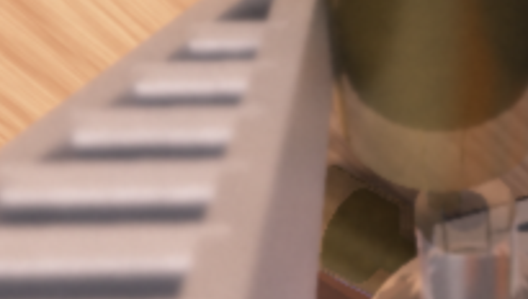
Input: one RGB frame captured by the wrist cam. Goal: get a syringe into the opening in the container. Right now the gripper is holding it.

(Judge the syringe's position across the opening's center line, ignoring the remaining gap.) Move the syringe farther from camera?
No

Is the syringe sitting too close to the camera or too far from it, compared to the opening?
Too far

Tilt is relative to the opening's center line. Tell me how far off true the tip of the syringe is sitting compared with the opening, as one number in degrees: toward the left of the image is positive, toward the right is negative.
2°

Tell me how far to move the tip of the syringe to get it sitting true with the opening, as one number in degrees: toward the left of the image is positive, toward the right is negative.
-2°

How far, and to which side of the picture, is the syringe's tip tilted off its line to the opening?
2° to the left

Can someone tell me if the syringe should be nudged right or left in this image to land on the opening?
It should be nudged right.
